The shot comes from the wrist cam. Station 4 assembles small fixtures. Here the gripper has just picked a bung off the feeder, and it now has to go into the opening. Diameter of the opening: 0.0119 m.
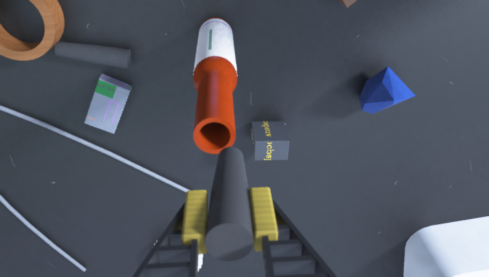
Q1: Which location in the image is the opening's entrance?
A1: x=214, y=136

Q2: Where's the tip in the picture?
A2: x=230, y=157

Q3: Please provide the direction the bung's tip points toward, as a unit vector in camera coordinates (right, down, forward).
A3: [-0.02, -0.43, 0.90]

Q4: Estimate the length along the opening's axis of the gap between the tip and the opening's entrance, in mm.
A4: 9 mm

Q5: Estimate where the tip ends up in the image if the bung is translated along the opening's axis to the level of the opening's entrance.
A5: x=230, y=144

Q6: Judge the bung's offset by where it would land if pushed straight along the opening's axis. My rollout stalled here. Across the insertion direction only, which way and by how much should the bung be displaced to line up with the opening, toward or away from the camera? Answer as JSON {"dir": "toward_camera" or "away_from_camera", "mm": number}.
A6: {"dir": "toward_camera", "mm": 4}

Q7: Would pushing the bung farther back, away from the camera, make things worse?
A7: Yes

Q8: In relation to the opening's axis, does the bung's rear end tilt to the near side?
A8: Yes

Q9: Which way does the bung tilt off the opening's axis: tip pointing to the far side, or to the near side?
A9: Far side

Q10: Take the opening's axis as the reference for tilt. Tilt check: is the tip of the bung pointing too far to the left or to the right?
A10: right

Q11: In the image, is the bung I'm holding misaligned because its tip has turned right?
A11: Yes

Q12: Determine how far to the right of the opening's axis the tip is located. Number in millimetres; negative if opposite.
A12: 6

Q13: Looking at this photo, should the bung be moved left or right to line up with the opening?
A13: It should be moved left.
